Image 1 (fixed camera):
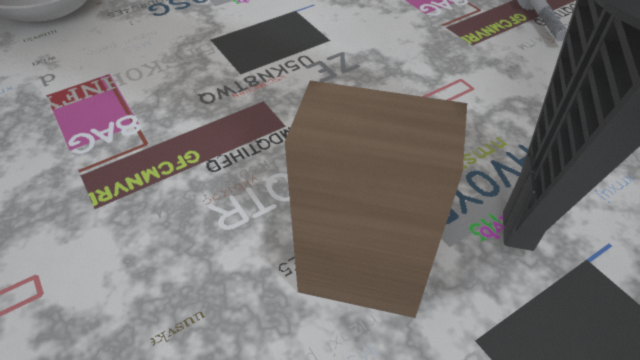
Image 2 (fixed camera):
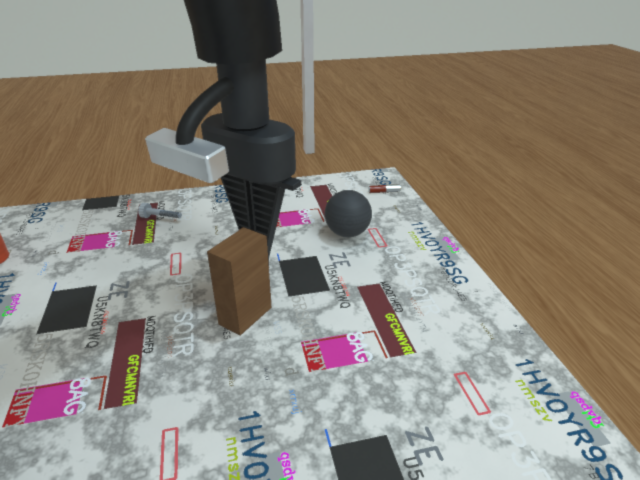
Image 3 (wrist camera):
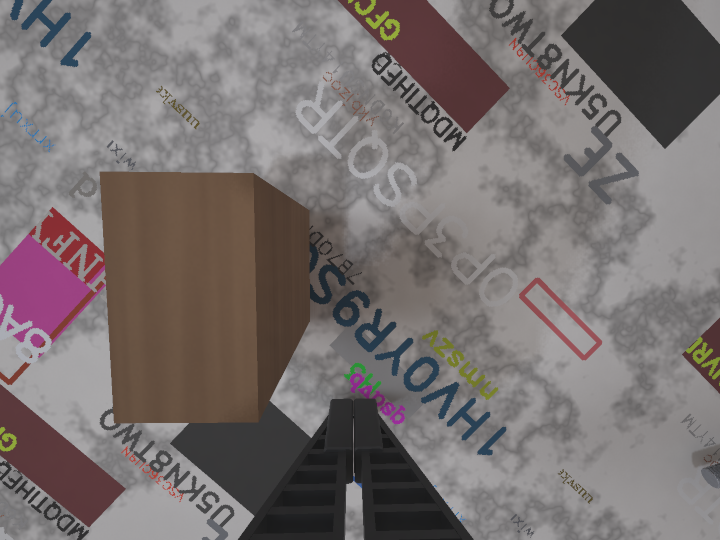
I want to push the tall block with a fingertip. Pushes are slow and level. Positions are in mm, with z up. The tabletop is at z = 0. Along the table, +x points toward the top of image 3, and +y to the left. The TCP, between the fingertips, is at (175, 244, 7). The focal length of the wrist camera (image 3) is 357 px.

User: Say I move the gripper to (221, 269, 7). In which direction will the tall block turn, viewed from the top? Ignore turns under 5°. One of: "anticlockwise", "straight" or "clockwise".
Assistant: straight
